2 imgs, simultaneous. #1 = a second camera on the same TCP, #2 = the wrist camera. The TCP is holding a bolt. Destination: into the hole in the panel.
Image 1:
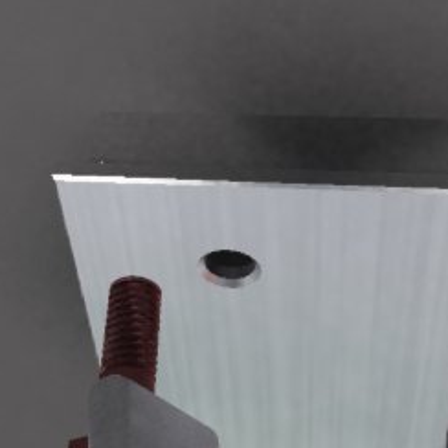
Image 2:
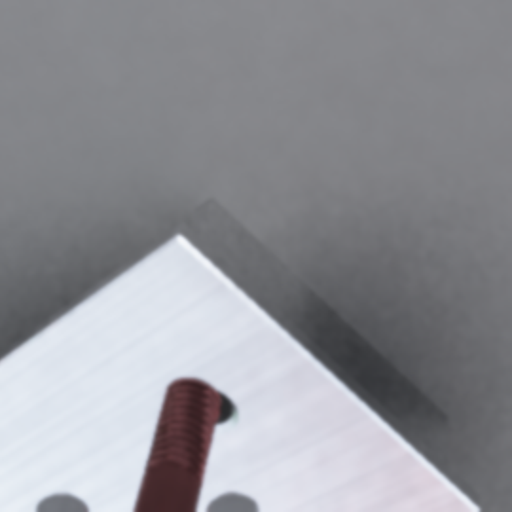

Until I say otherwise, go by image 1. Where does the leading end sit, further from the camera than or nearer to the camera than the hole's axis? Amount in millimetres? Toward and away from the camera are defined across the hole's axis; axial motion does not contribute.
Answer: nearer, 9.6 mm
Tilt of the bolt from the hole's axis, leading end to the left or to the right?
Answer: left
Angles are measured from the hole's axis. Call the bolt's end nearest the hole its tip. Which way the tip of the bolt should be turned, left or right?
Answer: It should be turned to the right.
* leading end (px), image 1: [135, 289]
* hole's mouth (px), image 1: [229, 269]
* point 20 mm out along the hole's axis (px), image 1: [218, 423]
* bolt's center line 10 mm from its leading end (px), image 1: [127, 374]
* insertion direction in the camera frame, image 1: [0.15, -0.64, 0.75]
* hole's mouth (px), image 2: [206, 410]
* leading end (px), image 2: [193, 395]
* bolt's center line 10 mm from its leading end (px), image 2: [173, 476]
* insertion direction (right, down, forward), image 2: [0.24, -0.48, 0.84]
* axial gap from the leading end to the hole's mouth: 11.0 mm
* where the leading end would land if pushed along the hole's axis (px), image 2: [214, 322]
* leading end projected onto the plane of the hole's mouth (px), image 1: [147, 210]
